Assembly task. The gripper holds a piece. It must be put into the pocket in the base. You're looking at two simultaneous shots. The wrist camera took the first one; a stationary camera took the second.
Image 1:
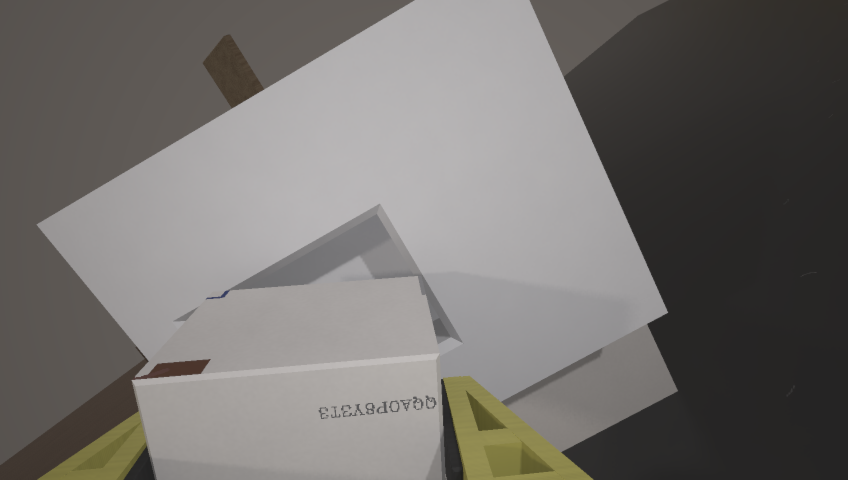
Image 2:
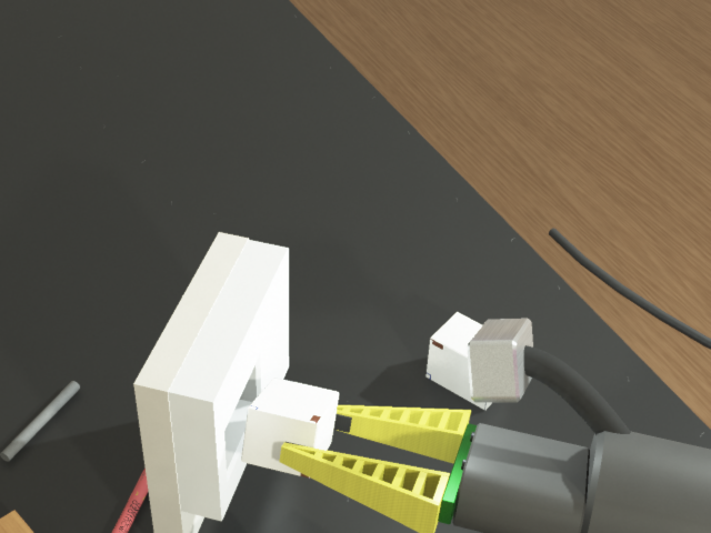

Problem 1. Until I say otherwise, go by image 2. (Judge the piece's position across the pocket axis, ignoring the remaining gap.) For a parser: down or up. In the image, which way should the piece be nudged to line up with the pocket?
down
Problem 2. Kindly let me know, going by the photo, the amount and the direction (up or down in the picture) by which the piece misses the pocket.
Up, 0.9 mm
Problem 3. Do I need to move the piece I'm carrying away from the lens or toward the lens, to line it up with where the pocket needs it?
I need to move it toward the lens.
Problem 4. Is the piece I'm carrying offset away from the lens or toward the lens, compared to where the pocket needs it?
It's offset away from the lens.
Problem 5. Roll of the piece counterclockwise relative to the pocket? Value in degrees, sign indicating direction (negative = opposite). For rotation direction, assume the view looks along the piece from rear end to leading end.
-26
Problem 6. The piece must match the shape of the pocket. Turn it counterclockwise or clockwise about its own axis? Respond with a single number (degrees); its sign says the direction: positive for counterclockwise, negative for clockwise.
26
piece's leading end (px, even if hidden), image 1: (325, 344)
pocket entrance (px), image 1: (322, 332)
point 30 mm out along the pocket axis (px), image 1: (302, 409)
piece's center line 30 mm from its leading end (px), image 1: (305, 431)
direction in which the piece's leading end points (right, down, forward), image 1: [-0.08, -0.26, 0.96]
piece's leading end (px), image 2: (257, 418)
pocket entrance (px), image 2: (243, 416)
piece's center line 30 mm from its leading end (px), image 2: (314, 431)
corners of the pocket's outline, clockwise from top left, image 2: (259, 358), (260, 404), (228, 476), (225, 430)
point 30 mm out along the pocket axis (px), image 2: (301, 430)
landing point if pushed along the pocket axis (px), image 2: (244, 415)
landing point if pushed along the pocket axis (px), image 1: (329, 331)
